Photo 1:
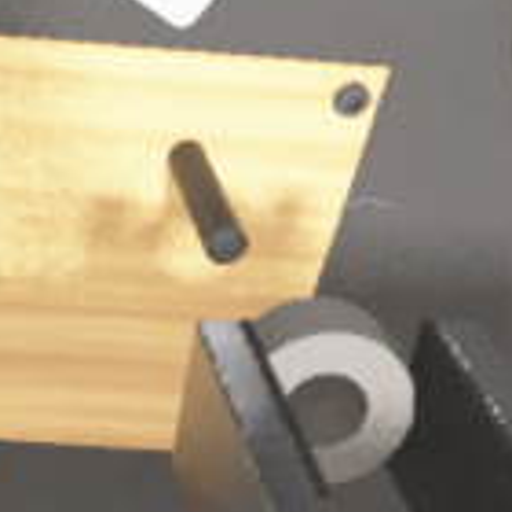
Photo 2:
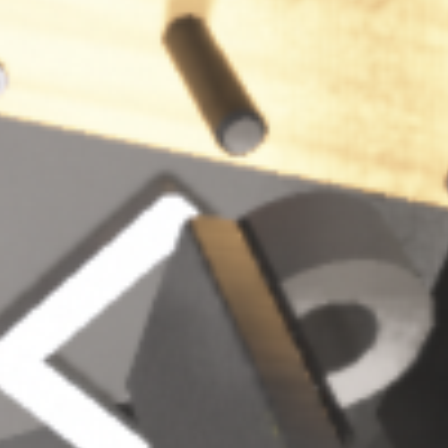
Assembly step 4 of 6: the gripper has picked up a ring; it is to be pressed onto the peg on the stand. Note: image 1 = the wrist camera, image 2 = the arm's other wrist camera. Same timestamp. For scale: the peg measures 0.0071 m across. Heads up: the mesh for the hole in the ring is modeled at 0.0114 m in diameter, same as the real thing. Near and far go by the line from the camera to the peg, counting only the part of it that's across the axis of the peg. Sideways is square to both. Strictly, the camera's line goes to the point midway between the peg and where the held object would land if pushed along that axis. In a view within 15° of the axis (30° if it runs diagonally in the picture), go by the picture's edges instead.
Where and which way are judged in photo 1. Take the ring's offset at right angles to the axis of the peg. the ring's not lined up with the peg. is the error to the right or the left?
to the right
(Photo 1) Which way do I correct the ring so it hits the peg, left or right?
left
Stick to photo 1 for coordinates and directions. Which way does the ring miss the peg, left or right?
right
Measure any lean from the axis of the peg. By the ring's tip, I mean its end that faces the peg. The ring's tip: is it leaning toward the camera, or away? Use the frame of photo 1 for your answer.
away
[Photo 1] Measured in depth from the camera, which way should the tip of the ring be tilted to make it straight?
Toward the camera
